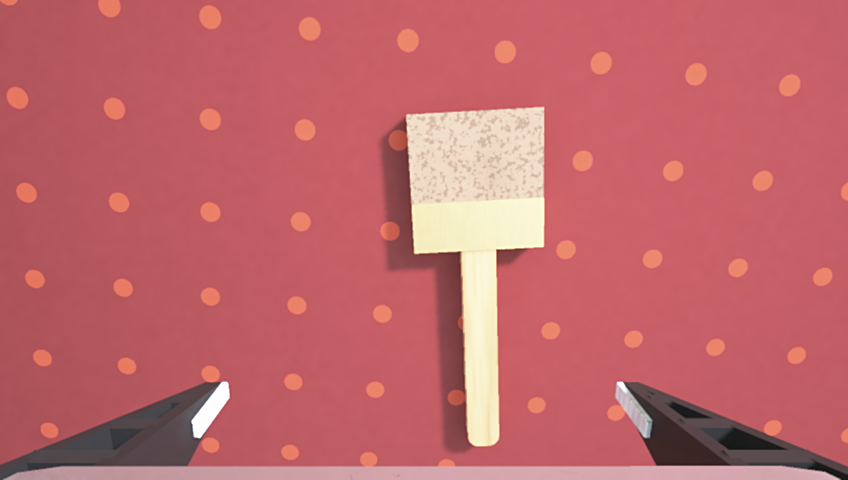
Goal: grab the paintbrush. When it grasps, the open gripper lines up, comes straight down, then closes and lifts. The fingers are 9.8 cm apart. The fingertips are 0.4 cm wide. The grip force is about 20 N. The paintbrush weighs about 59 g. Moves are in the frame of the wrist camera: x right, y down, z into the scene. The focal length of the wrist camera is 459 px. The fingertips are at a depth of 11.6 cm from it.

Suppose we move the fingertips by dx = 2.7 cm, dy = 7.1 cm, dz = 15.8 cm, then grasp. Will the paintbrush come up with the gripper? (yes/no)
yes

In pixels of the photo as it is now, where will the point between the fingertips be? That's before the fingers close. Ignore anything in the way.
(468, 421)

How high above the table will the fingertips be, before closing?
0.6 cm

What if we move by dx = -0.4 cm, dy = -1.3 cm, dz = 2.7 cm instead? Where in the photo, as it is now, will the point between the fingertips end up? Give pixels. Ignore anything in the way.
(410, 318)

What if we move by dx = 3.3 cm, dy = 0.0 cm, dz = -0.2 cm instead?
(556, 392)

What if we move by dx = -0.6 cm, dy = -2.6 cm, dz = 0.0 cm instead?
(397, 288)

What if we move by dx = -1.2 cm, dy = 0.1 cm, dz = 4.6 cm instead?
(388, 348)

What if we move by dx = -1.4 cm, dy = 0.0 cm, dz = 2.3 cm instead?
(375, 364)

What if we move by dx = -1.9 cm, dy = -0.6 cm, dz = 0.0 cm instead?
(347, 365)

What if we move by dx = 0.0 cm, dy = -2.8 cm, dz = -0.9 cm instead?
(422, 282)
